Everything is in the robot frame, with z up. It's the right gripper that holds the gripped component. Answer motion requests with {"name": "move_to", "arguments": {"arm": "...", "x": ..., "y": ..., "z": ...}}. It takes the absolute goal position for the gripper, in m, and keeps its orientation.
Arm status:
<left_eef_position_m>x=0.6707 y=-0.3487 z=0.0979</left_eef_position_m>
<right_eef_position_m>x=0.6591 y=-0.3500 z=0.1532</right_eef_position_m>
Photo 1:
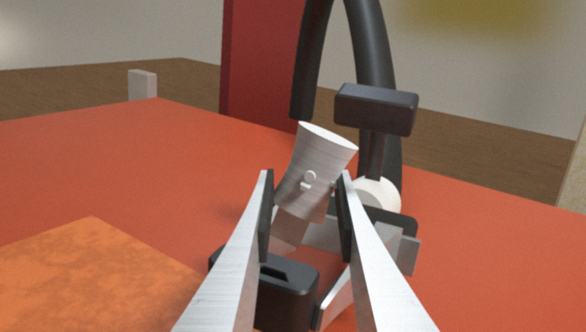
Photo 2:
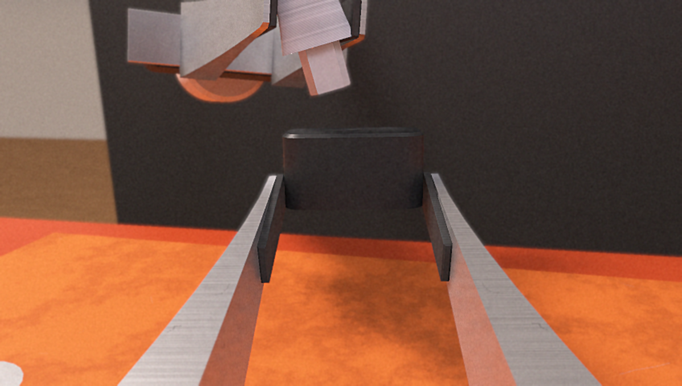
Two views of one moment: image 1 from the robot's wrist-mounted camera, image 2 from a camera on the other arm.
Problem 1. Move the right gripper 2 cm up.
{"name": "move_to", "arguments": {"arm": "right", "x": 0.6591, "y": -0.3500, "z": 0.1732}}
